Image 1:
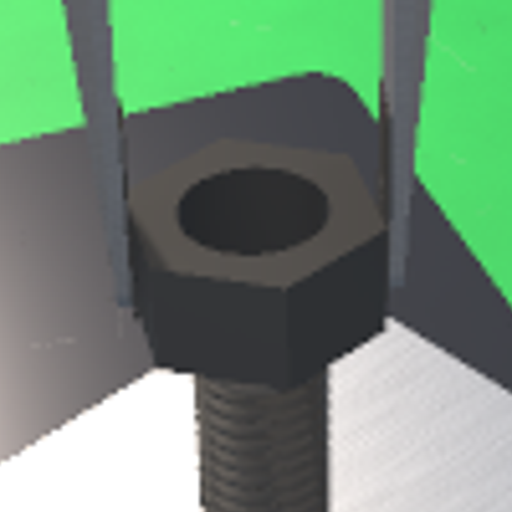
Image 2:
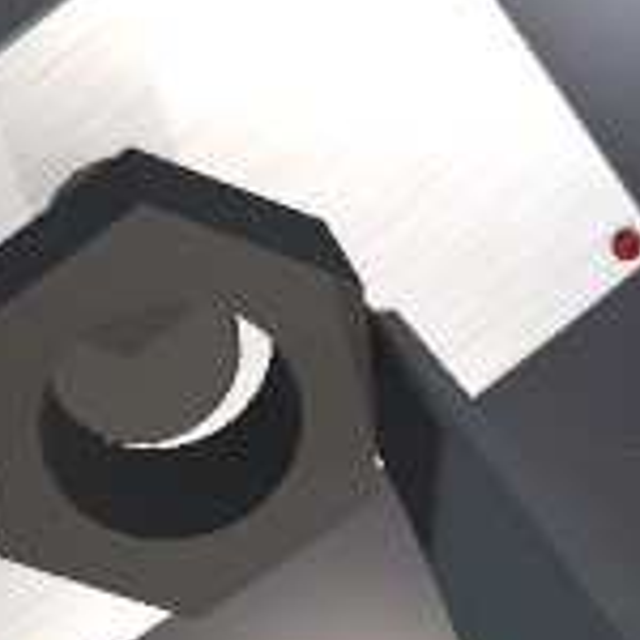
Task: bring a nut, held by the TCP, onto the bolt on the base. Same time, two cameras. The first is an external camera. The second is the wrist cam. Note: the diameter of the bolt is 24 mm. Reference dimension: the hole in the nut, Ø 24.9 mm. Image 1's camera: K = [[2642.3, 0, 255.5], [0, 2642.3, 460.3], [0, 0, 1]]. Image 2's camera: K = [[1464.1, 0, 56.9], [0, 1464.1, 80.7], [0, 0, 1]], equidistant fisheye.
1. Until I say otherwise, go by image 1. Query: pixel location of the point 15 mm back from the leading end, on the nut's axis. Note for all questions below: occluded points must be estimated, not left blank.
[254, 237]
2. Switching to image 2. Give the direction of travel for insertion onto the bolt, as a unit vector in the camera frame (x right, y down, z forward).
[0.00, -0.17, 0.99]
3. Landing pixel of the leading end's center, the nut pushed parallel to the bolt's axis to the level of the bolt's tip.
[149, 308]
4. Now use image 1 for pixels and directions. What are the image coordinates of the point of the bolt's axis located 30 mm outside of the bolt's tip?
[255, 203]
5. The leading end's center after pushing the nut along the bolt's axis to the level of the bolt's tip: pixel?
[259, 367]
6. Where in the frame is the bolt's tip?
[260, 345]
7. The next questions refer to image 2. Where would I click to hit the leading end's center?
[156, 343]
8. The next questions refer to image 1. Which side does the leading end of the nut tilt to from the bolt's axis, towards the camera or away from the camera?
towards
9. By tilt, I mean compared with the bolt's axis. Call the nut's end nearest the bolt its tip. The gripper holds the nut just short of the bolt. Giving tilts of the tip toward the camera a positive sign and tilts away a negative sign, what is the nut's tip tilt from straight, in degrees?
+3°
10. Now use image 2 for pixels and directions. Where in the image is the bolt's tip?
[142, 355]
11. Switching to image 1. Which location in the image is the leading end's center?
[257, 312]
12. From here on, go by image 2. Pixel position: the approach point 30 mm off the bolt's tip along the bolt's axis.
[160, 462]
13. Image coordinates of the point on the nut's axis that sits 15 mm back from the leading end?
[167, 402]
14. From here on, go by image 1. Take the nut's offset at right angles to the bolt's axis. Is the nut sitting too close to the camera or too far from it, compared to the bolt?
Too close
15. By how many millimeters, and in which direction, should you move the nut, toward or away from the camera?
5.8 mm away from the camera
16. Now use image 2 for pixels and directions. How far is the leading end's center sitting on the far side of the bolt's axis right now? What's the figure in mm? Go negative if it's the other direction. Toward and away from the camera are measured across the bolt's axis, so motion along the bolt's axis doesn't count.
-5.5
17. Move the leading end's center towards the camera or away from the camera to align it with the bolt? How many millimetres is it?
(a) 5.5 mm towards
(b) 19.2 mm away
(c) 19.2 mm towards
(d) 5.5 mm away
d
